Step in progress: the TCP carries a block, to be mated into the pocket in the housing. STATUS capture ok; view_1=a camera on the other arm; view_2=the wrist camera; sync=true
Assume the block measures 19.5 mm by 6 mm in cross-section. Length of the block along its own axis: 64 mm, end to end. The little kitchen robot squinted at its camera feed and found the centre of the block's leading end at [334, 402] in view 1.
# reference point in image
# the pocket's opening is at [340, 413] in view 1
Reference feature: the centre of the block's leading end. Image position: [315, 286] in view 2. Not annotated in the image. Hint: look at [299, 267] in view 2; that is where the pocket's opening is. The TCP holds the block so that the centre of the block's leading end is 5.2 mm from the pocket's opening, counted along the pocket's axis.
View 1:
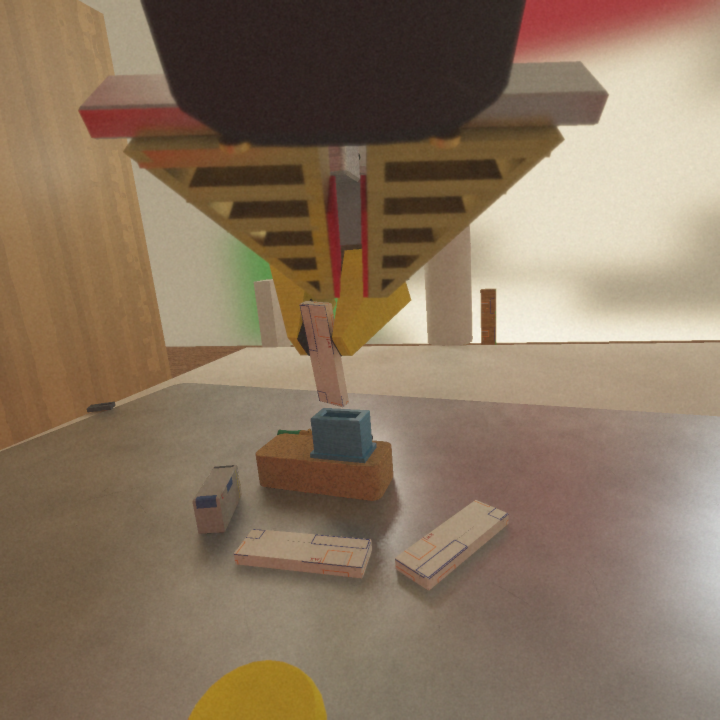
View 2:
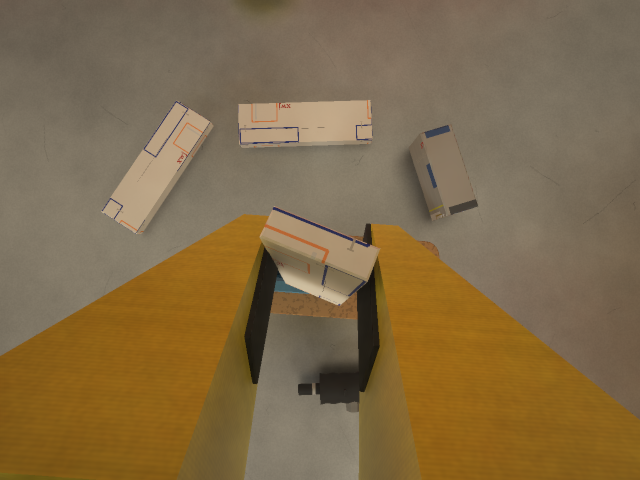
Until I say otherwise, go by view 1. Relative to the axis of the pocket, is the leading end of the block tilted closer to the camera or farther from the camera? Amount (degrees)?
Farther, 10°
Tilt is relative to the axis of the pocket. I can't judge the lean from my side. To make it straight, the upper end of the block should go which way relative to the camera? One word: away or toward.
away
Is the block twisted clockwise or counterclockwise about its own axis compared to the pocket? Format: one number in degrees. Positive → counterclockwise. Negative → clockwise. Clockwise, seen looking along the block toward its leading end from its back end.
-18
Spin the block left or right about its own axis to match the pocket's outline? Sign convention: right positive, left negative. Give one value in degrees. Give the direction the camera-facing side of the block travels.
18
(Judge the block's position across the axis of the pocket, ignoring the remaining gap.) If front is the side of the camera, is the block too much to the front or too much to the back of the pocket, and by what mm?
Too much to the back, 8.0 mm.
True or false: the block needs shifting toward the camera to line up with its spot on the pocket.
True
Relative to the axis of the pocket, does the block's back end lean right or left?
Left
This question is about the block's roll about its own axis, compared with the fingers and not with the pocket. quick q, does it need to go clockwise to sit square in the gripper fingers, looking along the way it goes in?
no
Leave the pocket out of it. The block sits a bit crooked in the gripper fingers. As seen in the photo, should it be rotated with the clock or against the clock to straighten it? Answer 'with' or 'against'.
against
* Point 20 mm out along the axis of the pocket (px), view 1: [337, 382]
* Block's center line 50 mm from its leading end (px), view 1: [319, 326]
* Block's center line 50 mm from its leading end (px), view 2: [318, 258]
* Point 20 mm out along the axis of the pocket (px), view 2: [296, 268]
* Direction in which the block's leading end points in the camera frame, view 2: [-0.02, 0.24, 0.97]
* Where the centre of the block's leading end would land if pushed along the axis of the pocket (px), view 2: [316, 285]
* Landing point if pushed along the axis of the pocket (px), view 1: [334, 410]
